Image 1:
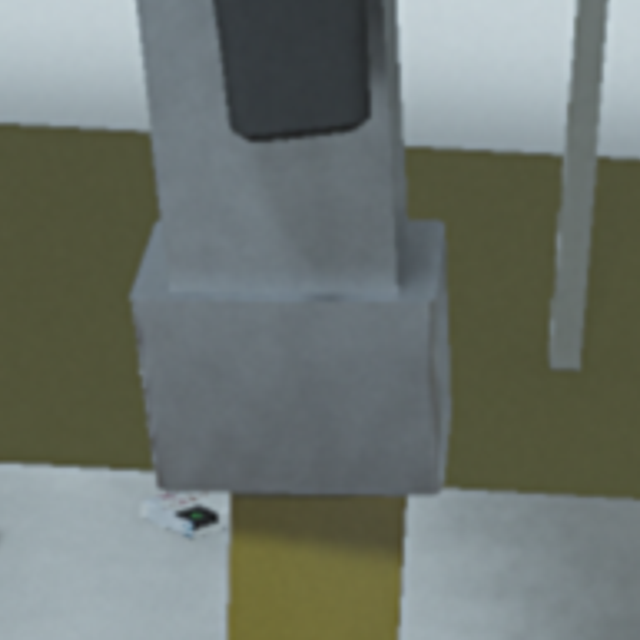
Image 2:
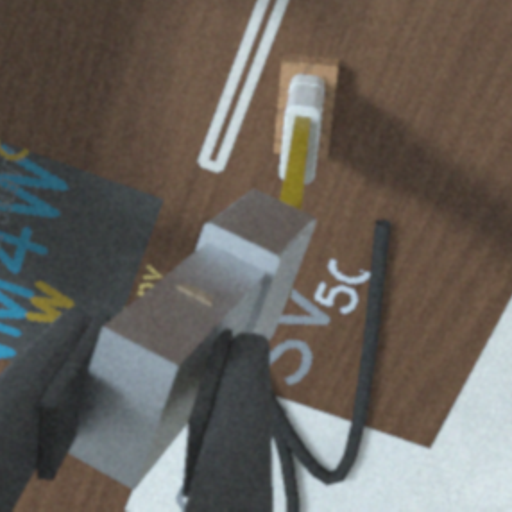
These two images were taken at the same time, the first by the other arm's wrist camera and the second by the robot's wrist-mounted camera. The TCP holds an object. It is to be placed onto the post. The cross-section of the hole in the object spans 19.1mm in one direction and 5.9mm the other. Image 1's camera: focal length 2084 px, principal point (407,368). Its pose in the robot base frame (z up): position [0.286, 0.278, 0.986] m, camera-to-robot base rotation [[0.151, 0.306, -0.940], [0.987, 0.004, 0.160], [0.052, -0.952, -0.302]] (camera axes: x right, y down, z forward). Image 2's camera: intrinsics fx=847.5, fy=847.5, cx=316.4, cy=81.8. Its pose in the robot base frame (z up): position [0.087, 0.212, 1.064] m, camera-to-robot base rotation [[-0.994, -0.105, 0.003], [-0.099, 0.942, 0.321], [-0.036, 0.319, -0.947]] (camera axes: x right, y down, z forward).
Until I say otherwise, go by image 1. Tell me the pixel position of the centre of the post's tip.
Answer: (318,490)

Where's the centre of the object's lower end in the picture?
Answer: (306,450)

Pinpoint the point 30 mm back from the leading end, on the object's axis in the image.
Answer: (285,183)

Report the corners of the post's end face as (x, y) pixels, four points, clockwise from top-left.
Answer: (229,482), (401,481), (408,497), (232,499)

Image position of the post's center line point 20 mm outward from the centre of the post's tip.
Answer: (326,300)

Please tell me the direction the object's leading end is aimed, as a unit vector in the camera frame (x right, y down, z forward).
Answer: [0.04, 0.83, 0.56]

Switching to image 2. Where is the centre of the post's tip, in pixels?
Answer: (284,258)

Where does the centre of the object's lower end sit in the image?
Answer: (262,262)

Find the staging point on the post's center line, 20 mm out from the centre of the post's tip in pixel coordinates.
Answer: (276,314)

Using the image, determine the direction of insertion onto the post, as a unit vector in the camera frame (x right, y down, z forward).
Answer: [0.04, -0.32, 0.95]

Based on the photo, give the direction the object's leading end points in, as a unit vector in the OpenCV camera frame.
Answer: [0.29, -0.15, 0.95]

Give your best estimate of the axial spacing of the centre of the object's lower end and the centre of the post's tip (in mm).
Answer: 5.8 mm

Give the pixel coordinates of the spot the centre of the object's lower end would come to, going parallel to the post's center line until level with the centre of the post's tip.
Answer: (265,248)

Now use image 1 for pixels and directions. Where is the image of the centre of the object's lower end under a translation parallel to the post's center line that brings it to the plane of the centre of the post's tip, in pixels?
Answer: (304,505)

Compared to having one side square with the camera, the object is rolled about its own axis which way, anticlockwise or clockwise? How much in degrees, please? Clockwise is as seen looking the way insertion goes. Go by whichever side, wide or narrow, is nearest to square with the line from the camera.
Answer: clockwise, 9.5°

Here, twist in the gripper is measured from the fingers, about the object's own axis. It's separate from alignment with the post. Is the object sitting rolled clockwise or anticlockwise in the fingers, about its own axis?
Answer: clockwise

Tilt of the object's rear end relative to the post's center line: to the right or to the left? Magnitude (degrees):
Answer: left, 5.5°

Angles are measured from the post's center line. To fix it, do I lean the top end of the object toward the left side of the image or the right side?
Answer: Right side

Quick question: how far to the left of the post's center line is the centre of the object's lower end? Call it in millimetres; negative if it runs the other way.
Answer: +1.3

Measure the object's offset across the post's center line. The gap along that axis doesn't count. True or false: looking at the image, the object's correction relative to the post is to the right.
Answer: True

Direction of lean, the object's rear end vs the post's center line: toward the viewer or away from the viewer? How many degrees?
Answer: toward, 16.4°

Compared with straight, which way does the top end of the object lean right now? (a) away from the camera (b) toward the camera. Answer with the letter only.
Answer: b

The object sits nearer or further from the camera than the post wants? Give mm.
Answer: Nearer, 4.3 mm.

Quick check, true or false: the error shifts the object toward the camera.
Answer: True

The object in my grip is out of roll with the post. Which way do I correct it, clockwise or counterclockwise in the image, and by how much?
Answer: Counterclockwise, by 13.0°.

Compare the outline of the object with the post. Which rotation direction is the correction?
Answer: Counterclockwise

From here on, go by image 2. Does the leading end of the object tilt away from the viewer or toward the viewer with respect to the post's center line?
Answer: away

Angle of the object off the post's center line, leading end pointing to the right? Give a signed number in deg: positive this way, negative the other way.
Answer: +15.9

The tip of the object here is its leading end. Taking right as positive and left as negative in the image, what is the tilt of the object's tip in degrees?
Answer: 15.9°
